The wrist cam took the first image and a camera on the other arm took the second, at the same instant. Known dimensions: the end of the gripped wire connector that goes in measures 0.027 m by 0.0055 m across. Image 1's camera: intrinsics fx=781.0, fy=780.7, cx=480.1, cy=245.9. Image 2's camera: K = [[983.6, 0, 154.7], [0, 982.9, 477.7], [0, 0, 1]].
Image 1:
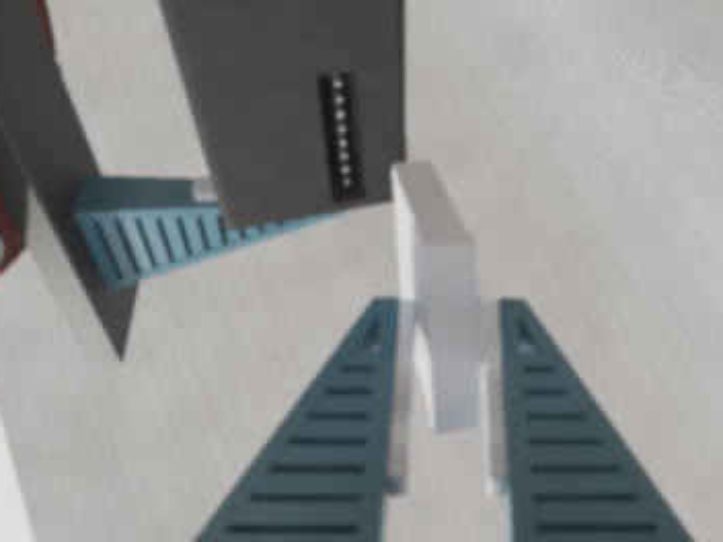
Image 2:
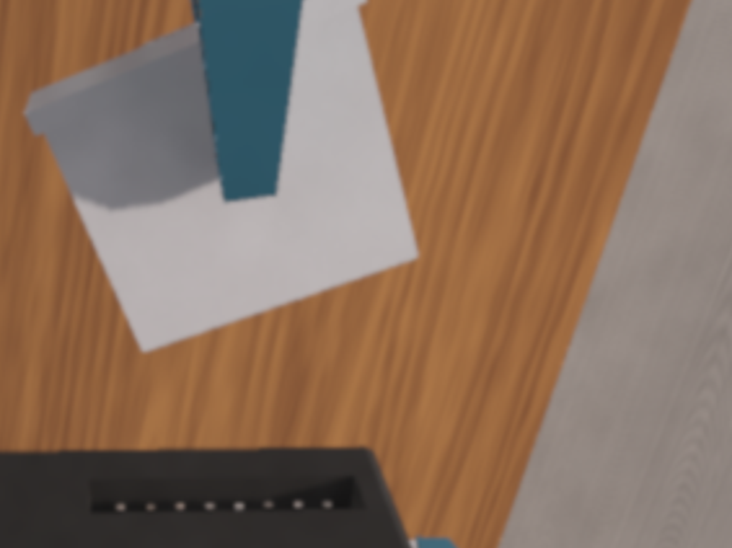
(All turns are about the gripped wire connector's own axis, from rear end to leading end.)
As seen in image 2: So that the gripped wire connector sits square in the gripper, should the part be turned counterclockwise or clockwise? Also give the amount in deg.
2 deg clockwise
